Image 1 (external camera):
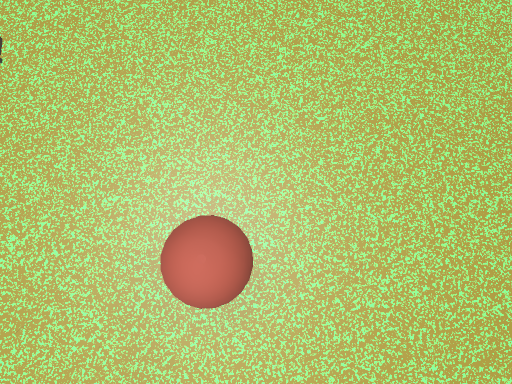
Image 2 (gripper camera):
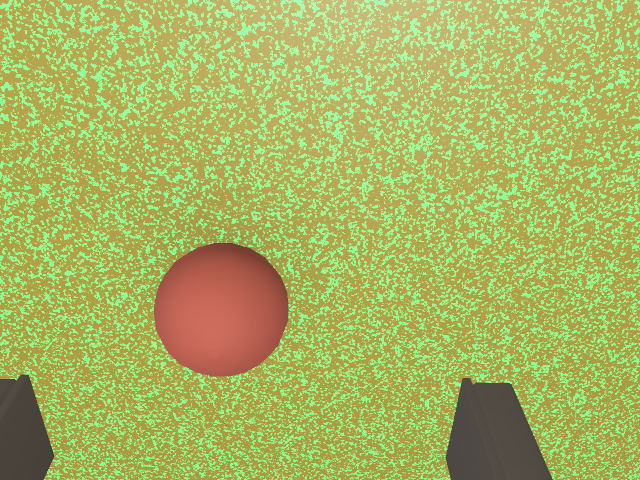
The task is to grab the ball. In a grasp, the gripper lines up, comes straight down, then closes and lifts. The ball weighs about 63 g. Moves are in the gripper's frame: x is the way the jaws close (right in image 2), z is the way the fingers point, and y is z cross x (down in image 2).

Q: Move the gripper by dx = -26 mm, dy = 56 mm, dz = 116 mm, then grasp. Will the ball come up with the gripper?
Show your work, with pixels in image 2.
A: Open fingertips: (121, 295) and (312, 298)
Their height above the table: 35 mm
Way in: clear.
The fingers overlap it by 24 mm from their tips.
Width at the pads: 55 mm
Once gripped, the pads press on it about 10° from head-on.
Weight: about 63 g
Center of mass: (222, 308), 10 mm horizontally from the middle of where it's gripped
The pads can hold that.
Answer: Yes.
